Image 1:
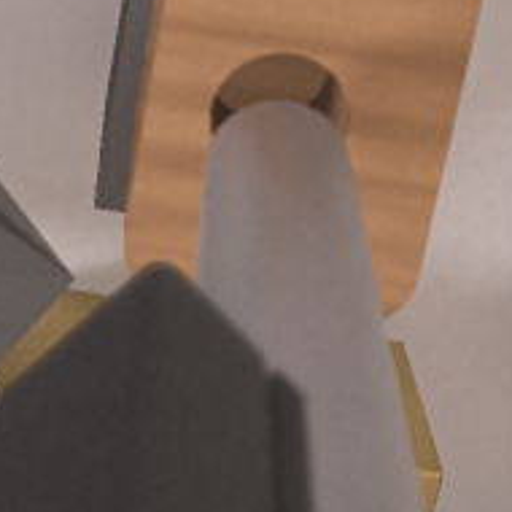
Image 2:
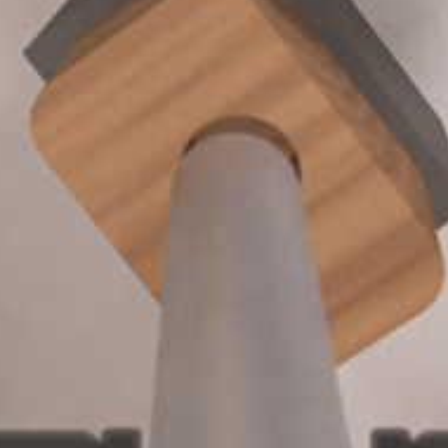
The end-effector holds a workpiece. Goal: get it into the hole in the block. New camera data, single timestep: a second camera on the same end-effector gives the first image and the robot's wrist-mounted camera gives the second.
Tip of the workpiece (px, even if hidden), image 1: [277, 167]
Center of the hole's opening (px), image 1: [280, 119]
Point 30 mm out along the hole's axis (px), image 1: [310, 264]
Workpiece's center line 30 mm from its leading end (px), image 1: [287, 318]
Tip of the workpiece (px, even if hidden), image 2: [234, 191]
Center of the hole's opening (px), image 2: [239, 173]
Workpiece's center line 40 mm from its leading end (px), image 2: [246, 389]
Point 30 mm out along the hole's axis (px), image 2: [223, 292]
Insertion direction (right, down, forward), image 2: [0.08, -0.18, 0.98]
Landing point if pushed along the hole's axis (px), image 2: [238, 161]
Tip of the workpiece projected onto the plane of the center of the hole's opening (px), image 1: [270, 129]
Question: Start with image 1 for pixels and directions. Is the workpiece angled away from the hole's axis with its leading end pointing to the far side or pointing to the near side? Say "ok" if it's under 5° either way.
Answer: ok
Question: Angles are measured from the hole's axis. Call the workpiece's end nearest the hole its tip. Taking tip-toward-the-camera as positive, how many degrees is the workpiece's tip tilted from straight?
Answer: -4 degrees
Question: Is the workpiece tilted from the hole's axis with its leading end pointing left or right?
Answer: Right
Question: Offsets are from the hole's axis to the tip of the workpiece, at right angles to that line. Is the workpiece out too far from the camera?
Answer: Yes
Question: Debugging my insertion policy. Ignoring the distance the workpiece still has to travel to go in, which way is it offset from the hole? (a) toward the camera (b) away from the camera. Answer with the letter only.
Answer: b
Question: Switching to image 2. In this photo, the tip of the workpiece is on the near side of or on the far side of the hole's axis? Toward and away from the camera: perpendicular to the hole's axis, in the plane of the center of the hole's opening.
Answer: Near side
